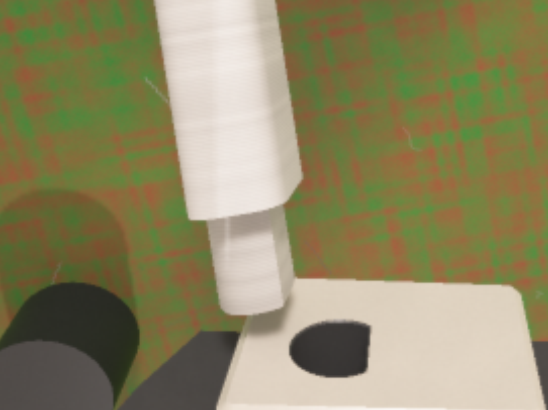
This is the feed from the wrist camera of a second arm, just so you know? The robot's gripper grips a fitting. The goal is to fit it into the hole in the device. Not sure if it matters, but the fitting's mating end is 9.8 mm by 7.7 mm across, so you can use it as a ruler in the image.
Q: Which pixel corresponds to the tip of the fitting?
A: (265, 298)
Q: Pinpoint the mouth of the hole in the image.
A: (338, 347)
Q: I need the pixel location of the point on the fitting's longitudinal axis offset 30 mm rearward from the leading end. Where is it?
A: (224, 35)
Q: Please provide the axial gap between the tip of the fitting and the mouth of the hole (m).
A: 0.004 m
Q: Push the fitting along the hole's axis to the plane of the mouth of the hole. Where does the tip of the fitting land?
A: (264, 332)
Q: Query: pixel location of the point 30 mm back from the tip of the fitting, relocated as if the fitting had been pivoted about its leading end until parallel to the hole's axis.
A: (272, 41)
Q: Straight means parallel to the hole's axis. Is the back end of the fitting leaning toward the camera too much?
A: No
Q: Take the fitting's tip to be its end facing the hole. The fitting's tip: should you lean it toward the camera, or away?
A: away
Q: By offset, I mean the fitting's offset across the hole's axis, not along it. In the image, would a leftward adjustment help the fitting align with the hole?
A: No
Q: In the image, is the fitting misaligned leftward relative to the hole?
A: Yes
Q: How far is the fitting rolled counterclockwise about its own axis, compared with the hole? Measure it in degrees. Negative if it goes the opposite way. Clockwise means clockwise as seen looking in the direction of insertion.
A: 0
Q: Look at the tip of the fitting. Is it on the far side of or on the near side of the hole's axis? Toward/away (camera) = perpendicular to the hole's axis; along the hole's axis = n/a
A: far side
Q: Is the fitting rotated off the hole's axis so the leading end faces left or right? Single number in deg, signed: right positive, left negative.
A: 11
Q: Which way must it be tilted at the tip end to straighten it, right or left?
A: left
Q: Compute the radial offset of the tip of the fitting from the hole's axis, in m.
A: 0.009 m
